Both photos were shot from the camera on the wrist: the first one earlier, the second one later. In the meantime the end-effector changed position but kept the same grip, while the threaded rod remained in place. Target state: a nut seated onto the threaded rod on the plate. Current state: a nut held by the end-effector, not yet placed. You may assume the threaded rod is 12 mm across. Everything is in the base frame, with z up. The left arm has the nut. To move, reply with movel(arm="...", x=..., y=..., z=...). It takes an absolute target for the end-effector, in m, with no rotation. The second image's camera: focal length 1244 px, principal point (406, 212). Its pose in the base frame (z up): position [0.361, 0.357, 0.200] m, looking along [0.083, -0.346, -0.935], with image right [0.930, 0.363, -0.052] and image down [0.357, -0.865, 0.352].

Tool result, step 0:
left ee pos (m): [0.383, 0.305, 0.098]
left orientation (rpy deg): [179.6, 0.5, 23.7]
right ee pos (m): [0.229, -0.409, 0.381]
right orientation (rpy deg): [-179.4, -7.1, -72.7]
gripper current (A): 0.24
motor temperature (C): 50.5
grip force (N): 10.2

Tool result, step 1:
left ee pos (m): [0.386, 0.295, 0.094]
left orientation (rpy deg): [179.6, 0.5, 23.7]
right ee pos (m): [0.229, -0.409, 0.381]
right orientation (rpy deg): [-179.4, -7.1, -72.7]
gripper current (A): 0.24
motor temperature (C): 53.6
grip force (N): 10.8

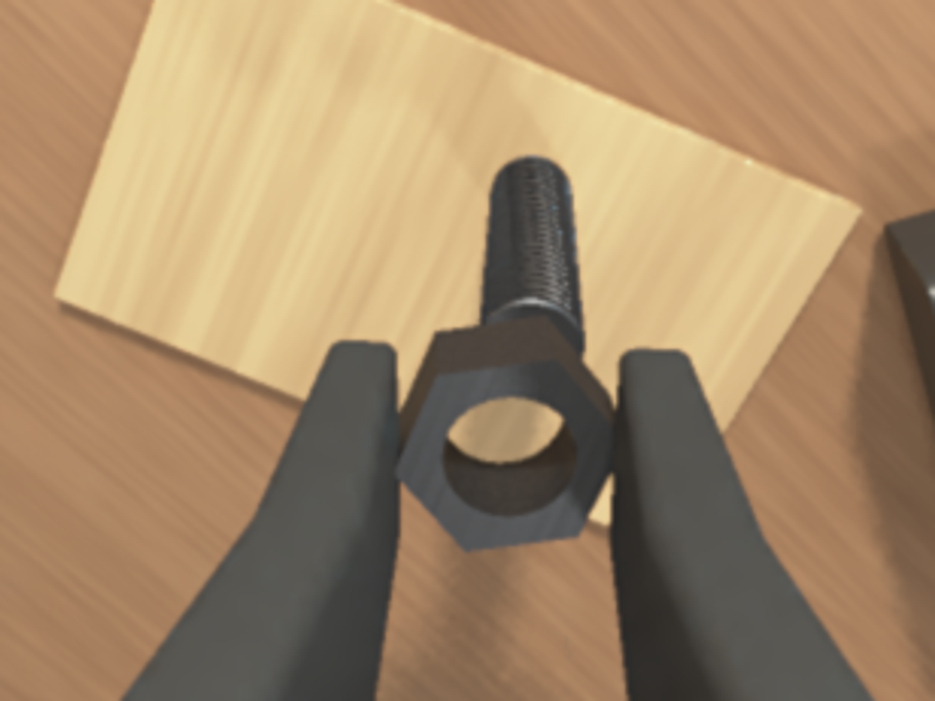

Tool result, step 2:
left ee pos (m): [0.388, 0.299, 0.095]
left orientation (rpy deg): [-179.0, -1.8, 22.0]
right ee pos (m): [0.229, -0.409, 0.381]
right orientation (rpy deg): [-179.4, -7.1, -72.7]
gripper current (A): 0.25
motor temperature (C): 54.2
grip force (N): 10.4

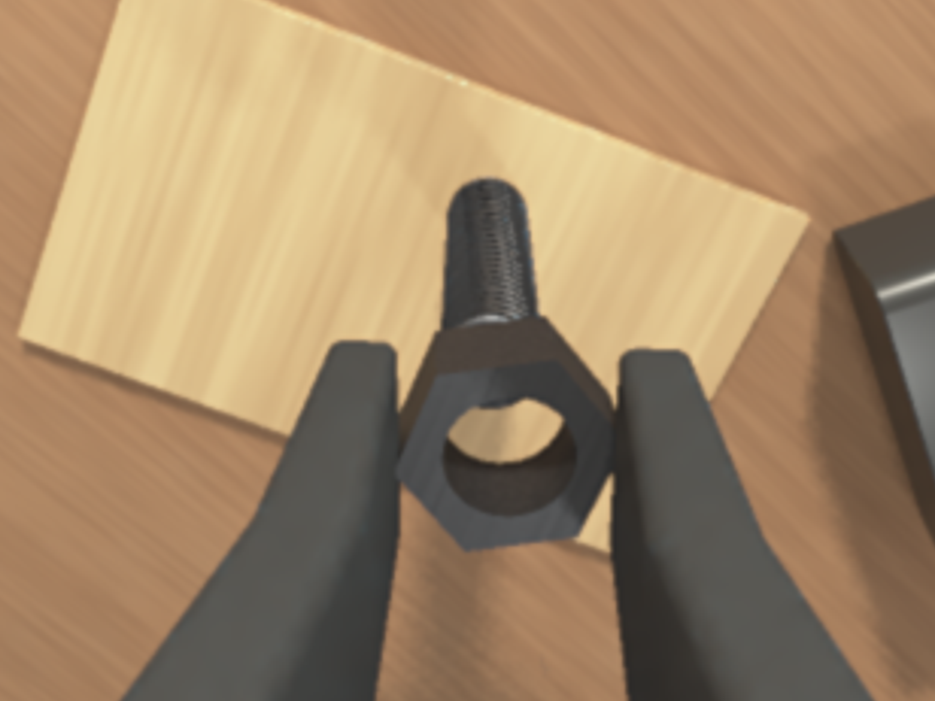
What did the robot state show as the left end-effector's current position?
[0.388, 0.299, 0.095]
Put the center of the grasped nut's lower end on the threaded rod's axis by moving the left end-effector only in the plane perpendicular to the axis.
movel(arm="left", x=0.387, y=0.299, z=0.095)
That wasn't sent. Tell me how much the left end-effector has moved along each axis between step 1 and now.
[0.002, 0.004, 0.001]
